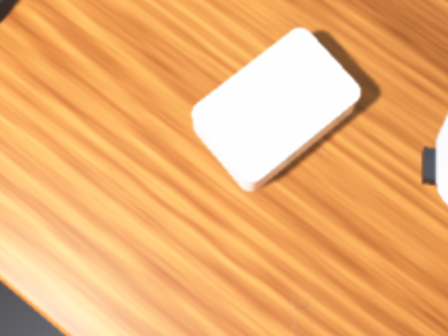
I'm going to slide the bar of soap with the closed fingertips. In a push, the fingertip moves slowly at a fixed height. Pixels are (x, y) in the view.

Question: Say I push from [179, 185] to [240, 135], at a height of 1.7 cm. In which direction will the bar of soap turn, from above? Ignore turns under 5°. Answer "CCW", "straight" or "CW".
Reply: straight
